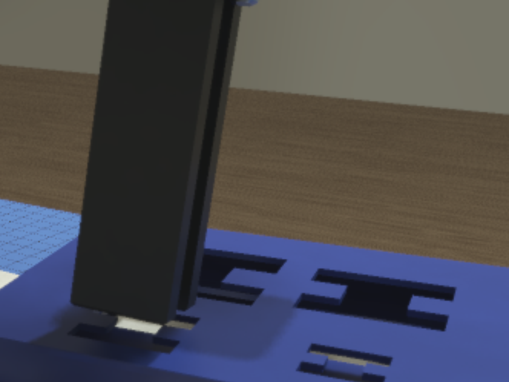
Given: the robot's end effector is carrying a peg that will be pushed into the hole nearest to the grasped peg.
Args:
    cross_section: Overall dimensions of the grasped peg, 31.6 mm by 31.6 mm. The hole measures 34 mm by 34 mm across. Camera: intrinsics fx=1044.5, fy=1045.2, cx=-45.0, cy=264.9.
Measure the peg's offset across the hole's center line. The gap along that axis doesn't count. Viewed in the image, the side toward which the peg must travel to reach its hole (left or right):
Right
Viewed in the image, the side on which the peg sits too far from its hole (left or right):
Left
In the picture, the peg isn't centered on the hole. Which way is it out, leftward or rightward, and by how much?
Leftward, 0.8 mm
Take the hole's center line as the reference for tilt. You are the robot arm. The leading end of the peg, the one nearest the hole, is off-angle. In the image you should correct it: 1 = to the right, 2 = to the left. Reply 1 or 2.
1
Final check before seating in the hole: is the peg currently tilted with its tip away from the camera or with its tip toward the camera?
It is tilted with its tip 6.3° toward the camera.
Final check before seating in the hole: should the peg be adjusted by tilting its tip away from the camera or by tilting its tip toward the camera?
It should be adjusted by tilting its tip 6.3° away from the camera.
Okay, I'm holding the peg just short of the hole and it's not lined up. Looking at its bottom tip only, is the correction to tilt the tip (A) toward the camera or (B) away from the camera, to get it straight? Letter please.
B
